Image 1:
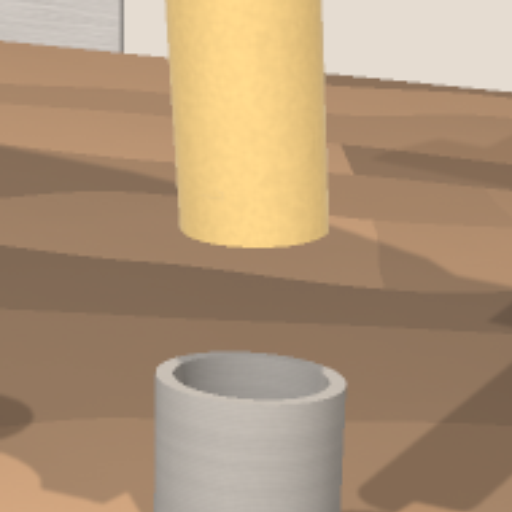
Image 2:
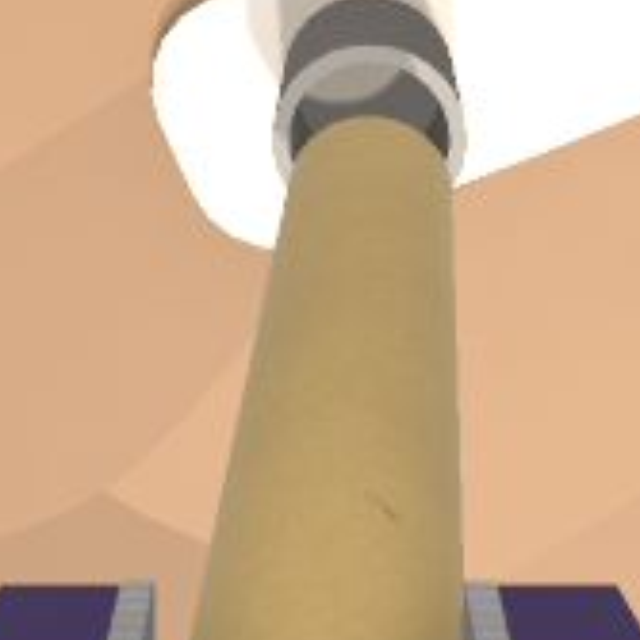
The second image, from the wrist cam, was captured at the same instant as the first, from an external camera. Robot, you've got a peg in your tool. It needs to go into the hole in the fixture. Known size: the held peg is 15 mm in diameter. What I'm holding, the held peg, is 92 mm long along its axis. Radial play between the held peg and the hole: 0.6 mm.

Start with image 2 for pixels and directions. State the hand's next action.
Swing the peg's rear end 2° right and 5° to the near side, pivoting on its tip. Then push it straight in.
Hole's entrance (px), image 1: (252, 377)
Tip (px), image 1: (255, 227)
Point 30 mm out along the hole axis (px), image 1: (260, 93)
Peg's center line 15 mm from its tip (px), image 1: (248, 81)
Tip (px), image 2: (370, 193)
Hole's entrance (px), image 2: (369, 140)
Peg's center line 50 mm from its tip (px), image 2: (342, 497)
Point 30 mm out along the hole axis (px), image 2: (370, 239)
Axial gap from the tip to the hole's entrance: 16 mm
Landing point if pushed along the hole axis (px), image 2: (369, 144)
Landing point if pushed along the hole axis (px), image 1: (250, 378)

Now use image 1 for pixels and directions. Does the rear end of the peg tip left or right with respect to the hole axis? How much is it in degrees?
Left, 4°
